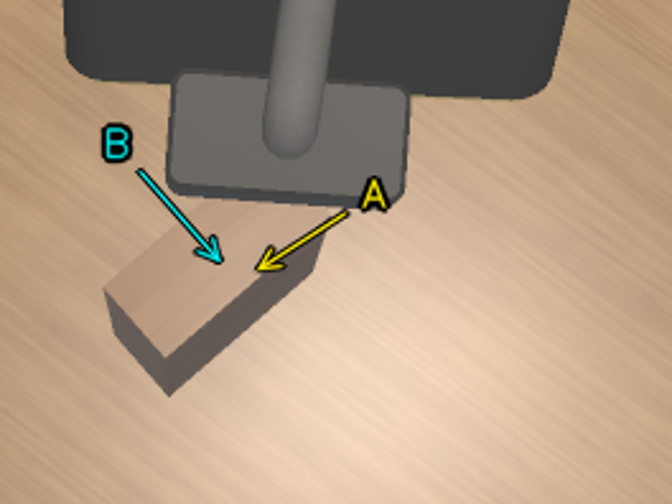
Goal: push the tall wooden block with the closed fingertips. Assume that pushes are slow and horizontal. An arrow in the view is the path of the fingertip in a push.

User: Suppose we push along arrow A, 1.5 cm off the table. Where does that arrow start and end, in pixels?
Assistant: From (345, 213) to (259, 268)

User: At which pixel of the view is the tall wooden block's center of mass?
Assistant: (215, 279)

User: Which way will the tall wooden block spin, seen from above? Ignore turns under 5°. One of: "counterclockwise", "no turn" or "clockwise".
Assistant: no turn
